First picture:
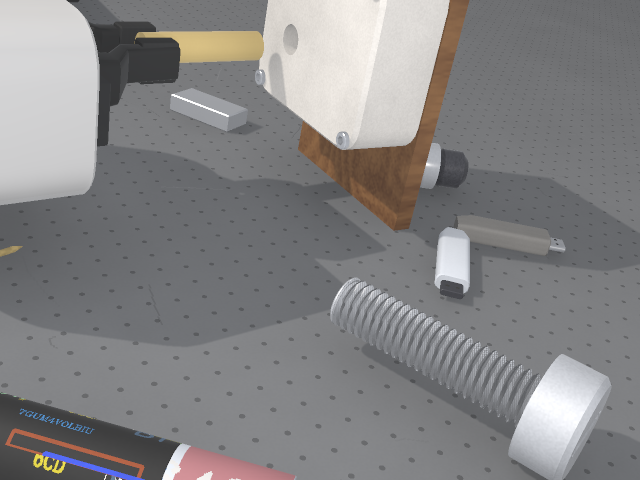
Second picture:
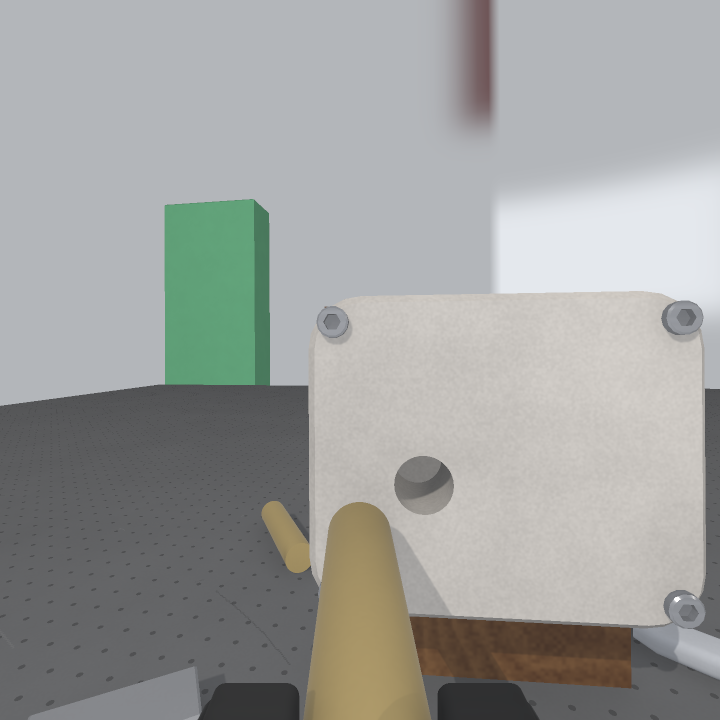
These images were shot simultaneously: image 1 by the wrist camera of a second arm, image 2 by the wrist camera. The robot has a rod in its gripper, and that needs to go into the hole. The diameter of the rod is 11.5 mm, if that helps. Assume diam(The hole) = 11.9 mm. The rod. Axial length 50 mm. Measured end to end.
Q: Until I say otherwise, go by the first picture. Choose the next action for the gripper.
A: Tilt the rod's rear end 5 degrees away from the camera, pivoting on its tip. Move the rod 2.5 mm up in the image and 13.8 mm toward the camera. Then guide it straight in.
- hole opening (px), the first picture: (290, 39)
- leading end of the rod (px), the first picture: (256, 45)
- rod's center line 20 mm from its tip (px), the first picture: (212, 46)
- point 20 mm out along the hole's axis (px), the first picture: (245, 38)
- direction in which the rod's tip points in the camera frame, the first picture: [0.80, -0.17, 0.58]
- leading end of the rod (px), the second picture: (359, 533)
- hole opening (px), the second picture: (423, 485)
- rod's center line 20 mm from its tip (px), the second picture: (362, 598)
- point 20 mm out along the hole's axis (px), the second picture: (434, 527)
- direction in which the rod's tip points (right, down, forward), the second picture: [0.00, 0.00, 1.00]
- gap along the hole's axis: 8.0 mm
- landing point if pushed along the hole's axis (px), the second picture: (362, 516)
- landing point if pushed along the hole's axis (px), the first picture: (273, 45)
